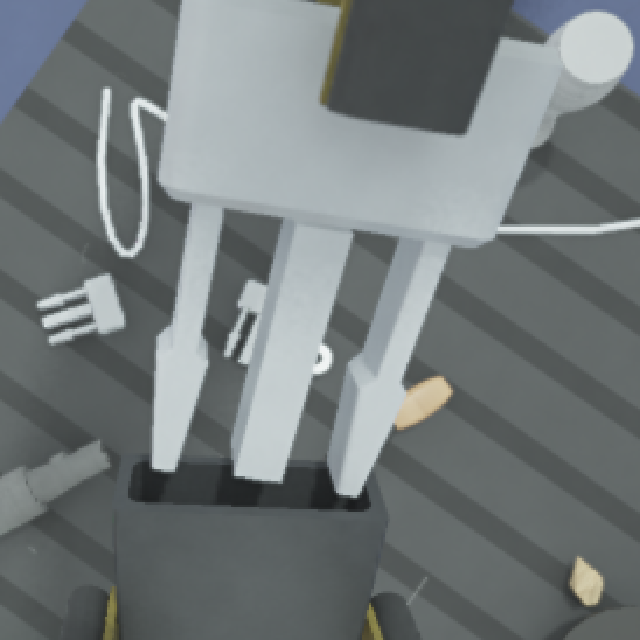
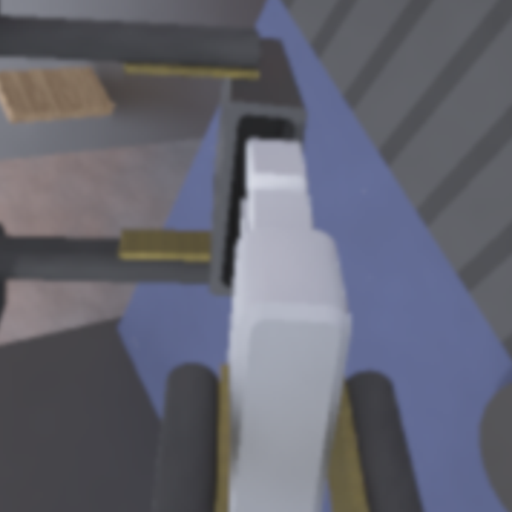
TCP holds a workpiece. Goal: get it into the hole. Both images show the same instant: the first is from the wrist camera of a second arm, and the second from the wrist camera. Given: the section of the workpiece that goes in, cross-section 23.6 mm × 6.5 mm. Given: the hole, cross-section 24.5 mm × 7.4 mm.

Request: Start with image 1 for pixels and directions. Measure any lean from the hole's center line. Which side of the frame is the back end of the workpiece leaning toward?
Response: Right
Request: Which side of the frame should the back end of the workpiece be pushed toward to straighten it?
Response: Left
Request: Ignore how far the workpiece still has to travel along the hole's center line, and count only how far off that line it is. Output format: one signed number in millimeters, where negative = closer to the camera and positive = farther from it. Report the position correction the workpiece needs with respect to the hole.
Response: -1.5
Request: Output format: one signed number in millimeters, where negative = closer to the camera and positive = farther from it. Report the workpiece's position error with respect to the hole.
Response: 1.5
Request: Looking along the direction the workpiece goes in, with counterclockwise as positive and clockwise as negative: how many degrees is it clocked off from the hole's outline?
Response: 2°
